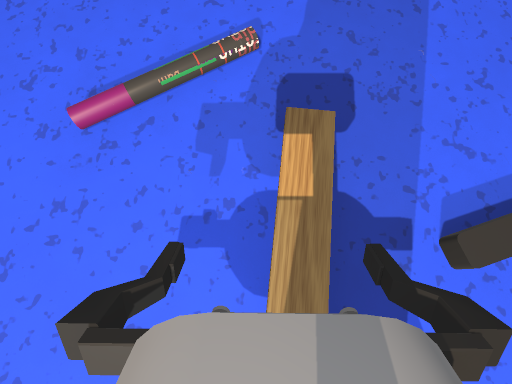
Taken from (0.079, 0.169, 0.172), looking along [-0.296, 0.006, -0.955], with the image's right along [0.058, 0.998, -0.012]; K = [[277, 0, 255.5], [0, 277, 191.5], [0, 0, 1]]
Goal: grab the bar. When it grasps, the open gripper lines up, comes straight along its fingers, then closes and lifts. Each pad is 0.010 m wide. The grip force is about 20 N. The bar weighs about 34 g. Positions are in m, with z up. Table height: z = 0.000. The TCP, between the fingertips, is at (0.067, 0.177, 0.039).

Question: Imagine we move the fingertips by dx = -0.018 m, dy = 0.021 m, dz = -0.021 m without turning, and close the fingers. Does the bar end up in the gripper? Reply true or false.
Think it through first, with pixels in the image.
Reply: Open fingertips: (231, 219) and (381, 221)
Their height above the table: 0.018 m
Way in: clear.
Between the pads: nothing. They close 0.003 m short of it.
Answer: false

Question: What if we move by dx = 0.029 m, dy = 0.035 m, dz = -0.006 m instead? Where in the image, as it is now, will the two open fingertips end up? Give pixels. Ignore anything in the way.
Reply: (262, 310) and (445, 312)

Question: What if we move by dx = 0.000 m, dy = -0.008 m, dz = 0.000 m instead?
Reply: (167, 251) and (346, 253)
